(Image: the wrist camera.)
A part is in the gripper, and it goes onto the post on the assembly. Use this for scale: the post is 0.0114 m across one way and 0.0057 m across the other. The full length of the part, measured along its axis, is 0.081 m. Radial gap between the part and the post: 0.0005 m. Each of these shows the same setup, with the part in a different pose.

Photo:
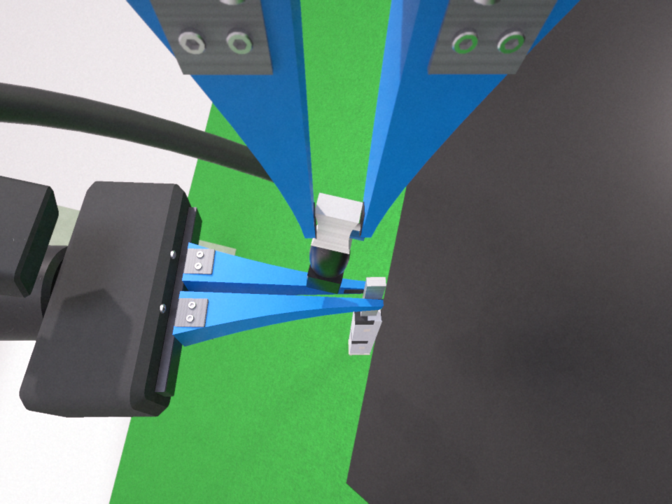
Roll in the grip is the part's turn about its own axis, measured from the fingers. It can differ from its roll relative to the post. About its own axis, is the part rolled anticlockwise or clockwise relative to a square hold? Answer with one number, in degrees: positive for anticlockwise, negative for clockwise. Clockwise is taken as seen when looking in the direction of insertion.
-13
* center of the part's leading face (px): x=324, y=280
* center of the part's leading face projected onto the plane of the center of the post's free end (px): x=324, y=280
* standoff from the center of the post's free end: 1.1 mm

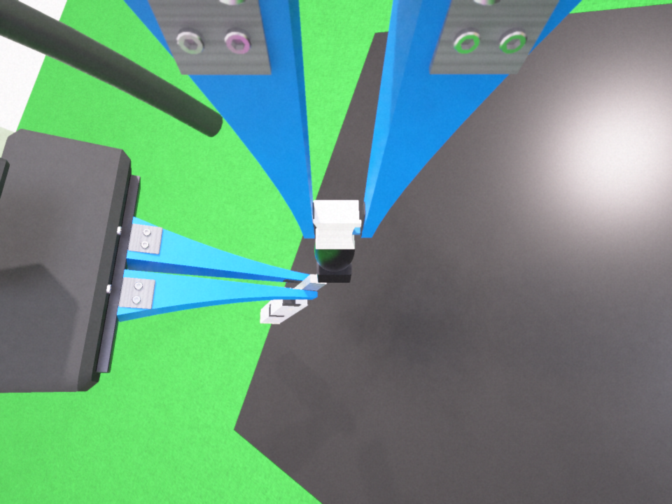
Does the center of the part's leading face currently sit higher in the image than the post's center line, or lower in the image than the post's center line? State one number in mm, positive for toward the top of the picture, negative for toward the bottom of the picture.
-3.4
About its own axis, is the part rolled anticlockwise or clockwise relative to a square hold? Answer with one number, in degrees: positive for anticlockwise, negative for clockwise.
-1
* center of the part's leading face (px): x=333, y=271
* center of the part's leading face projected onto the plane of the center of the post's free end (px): x=317, y=283
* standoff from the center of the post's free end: 30.4 mm

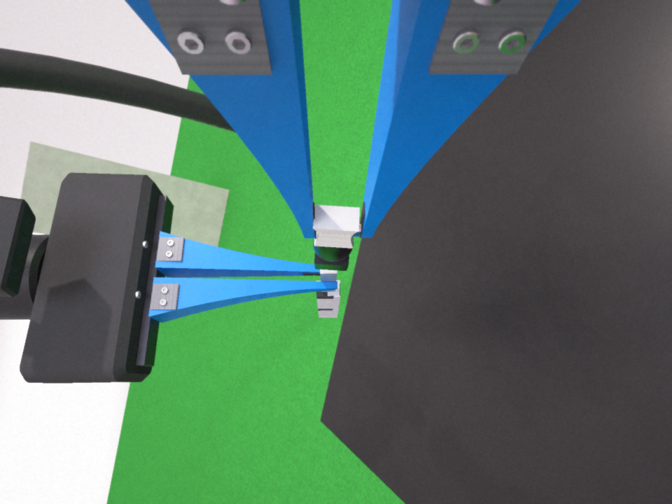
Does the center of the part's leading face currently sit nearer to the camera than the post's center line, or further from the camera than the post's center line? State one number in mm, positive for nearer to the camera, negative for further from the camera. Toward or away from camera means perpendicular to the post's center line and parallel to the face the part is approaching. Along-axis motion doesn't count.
+1.1
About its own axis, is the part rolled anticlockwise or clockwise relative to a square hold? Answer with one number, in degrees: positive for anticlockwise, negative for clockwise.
-4
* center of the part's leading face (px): x=331, y=259
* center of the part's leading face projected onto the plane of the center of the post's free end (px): x=330, y=271
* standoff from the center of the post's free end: 26.5 mm

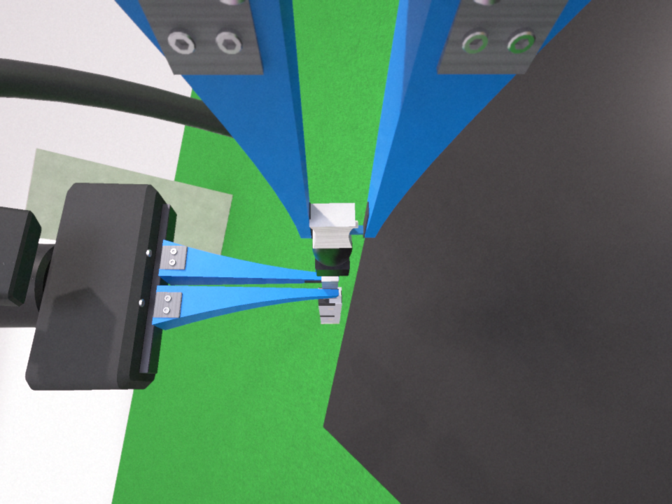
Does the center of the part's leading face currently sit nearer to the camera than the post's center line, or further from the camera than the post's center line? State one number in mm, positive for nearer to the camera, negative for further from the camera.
+1.0
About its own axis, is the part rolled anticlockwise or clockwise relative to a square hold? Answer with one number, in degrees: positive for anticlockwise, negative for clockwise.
0
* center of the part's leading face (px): x=332, y=265
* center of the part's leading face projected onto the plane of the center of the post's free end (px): x=332, y=278
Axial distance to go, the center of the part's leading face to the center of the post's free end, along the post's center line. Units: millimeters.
Can't tell exactly at this size: roughly 19 to 47 mm. A closer look would help.

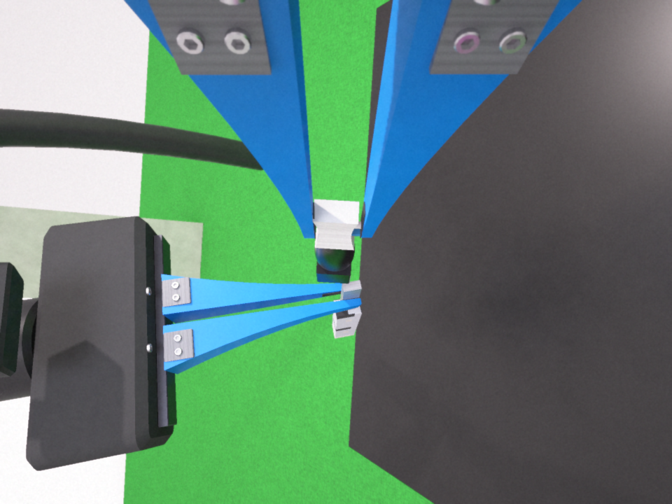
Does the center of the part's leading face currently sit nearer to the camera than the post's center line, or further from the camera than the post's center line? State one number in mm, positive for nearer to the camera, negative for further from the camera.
-4.1
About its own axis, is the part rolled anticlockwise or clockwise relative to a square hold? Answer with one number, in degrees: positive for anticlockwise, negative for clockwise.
-4
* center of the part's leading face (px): x=333, y=271
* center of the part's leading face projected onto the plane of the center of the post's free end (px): x=333, y=277
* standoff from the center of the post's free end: 11.3 mm

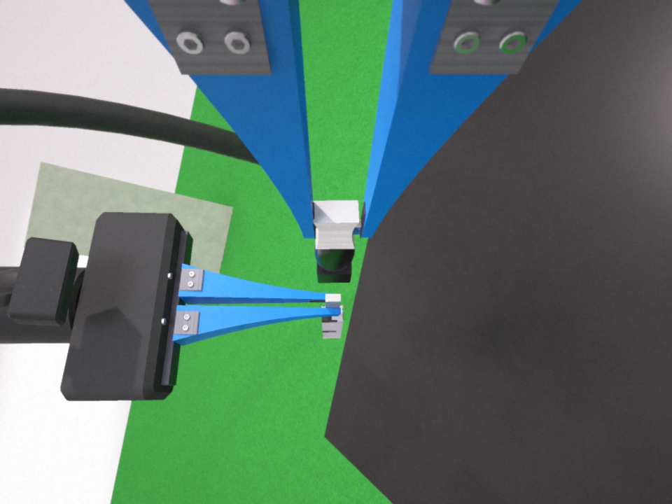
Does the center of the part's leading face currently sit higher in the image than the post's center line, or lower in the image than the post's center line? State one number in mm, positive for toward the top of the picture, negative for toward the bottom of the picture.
0.0
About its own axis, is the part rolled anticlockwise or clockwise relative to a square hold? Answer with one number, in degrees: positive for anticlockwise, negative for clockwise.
0
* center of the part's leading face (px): x=333, y=271
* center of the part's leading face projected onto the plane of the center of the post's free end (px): x=332, y=297
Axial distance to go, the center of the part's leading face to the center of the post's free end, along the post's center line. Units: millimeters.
Can't tell exactly from nearly end-on: roughly 51 to 81 mm. A side view would help.

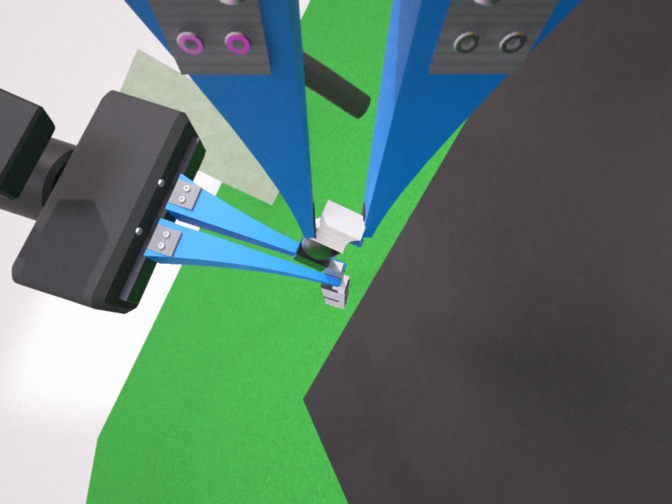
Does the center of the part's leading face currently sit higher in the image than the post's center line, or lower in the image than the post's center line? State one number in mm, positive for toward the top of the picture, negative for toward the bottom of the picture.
+4.5
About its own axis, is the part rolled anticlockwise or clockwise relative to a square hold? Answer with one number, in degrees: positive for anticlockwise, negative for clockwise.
-23
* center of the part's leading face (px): x=311, y=255
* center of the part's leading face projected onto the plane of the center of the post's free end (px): x=312, y=257
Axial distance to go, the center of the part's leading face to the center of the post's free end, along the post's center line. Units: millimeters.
Can't tell exactly from nearly end-on: roughly 0 to 21 mm. A side view would help.

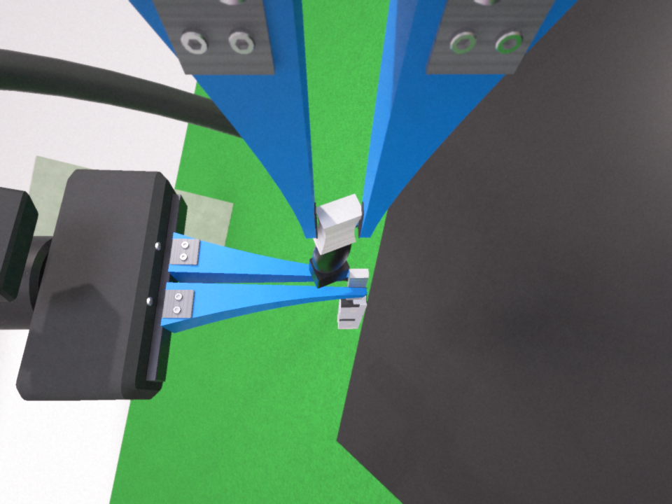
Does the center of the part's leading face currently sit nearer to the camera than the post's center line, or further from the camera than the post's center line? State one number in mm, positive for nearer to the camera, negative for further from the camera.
+3.0
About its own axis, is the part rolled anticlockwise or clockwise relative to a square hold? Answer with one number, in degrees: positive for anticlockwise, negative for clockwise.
+23
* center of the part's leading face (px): x=327, y=273
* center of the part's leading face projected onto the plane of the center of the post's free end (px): x=327, y=274
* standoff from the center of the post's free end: 2.9 mm
